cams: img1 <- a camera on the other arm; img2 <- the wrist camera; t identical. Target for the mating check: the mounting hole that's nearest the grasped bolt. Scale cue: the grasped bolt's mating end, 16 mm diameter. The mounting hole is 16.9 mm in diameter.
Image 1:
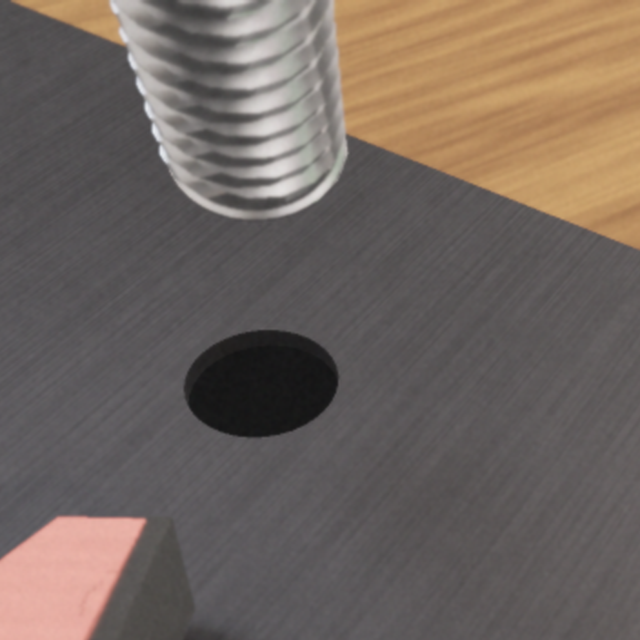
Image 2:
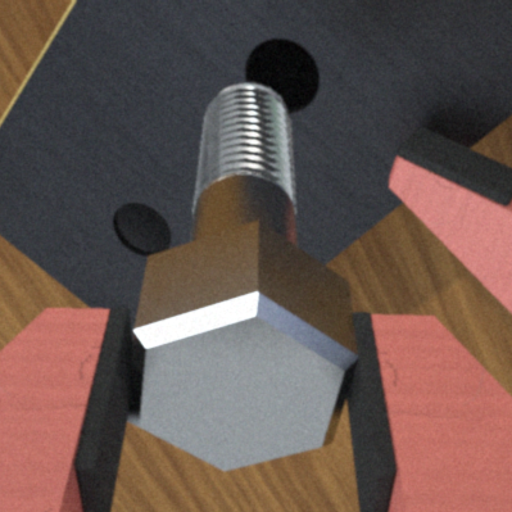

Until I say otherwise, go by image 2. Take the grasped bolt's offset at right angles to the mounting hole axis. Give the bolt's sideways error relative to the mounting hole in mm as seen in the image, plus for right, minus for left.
+2.3 mm
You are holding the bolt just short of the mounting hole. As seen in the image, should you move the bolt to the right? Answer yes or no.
No
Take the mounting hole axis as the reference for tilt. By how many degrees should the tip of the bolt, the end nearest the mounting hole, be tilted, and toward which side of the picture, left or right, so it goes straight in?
17° to the right
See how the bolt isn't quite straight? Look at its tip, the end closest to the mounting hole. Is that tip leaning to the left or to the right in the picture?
Left
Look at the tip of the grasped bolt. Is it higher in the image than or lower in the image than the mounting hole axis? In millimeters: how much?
Higher, 3.9 mm
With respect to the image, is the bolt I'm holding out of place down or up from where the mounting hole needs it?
up
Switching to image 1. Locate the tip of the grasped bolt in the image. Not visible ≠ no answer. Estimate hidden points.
(256, 151)
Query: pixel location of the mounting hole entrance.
(262, 381)
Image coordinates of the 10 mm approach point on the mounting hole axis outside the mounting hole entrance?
(247, 313)
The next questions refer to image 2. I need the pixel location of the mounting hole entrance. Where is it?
(281, 77)
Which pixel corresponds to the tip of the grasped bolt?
(247, 121)
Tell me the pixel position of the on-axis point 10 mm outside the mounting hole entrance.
(268, 95)
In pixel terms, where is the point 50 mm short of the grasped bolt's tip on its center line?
(242, 285)
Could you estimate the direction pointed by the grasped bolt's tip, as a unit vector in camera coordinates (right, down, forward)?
[0.01, -0.63, 0.78]
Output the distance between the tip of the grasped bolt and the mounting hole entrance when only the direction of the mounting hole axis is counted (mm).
30.6 mm
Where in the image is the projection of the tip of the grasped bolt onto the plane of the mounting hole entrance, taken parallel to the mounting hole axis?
(292, 60)
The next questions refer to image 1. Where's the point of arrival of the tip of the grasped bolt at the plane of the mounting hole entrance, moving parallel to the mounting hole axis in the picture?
(298, 393)
